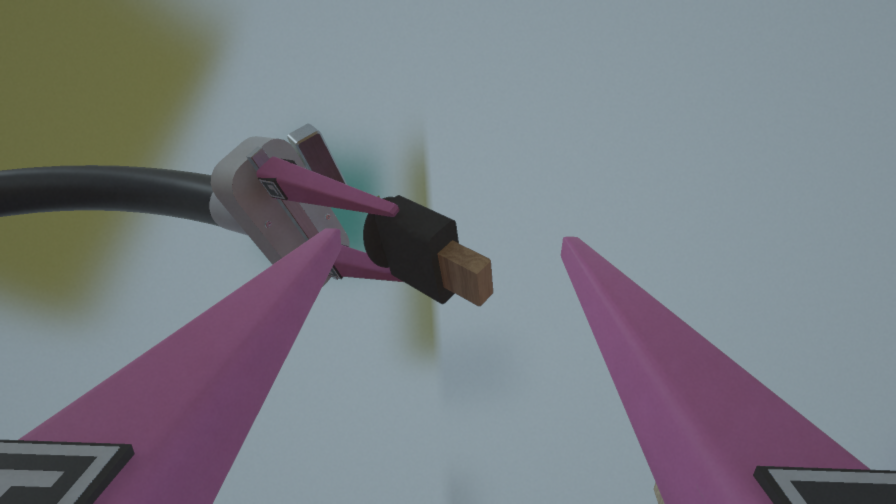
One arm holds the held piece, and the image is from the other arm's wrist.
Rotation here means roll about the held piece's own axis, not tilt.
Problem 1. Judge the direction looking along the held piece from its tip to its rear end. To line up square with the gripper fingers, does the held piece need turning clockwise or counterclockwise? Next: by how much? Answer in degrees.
8 deg counterclockwise
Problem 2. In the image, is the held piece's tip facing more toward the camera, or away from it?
Toward
